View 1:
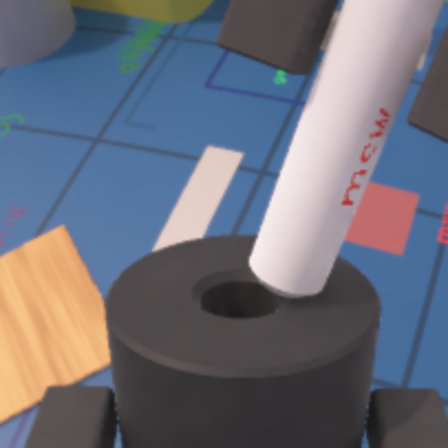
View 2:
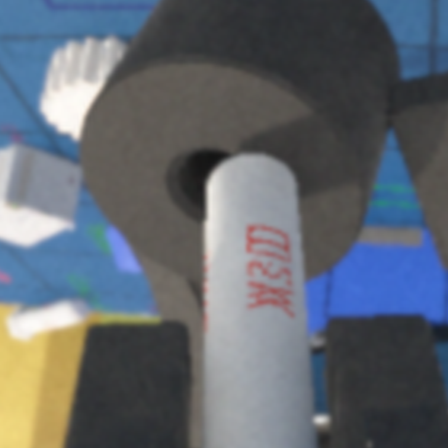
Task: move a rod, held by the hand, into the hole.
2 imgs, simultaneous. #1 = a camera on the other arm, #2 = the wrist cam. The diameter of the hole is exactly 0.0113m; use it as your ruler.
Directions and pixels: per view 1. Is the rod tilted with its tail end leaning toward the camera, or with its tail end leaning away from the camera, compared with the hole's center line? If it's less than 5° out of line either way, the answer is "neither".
neither
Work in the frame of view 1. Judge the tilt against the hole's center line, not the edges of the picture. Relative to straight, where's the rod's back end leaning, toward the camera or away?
It's leaning toward the camera.
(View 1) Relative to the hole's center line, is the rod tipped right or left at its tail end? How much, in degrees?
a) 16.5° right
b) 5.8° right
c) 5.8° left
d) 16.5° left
a
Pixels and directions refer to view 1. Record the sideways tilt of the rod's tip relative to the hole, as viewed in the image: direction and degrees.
Left, 16.5°
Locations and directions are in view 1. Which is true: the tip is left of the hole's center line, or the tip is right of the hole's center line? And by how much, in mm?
right, 6 mm
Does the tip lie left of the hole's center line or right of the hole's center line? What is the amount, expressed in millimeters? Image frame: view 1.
right, 6 mm
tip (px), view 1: [283, 282]
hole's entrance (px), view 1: [240, 292]
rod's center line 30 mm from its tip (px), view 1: [362, 81]
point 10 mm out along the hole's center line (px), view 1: [241, 226]
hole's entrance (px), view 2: [216, 189]
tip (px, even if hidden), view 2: [251, 182]
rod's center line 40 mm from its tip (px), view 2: [259, 430]
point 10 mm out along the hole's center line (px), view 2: [193, 242]
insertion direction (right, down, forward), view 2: [0.26, -0.71, 0.65]
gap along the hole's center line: 1 mm
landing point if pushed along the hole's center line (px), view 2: [254, 177]
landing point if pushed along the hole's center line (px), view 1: [282, 289]
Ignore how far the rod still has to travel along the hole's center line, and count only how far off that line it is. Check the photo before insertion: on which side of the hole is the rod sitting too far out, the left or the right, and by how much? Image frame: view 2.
The right, 4 mm
